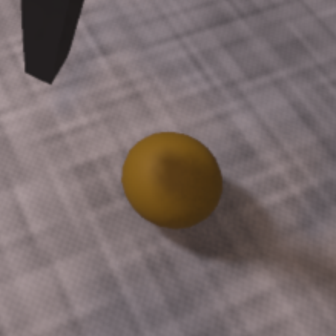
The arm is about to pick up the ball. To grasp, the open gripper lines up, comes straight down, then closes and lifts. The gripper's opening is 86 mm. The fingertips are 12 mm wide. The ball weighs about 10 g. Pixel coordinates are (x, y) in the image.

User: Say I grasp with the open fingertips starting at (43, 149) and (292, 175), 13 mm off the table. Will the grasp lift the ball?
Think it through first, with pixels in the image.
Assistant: Way in: clear.
The fingers overlap it by 18 mm from their tips.
Width at the pads: 31 mm
Once gripped, the pads press on it about 10° from head-on.
Weight: about 10 g
Center of mass: (170, 179), 7 mm horizontally from the middle of where it's gripped
The pads can hold that.
Answer: Yes.
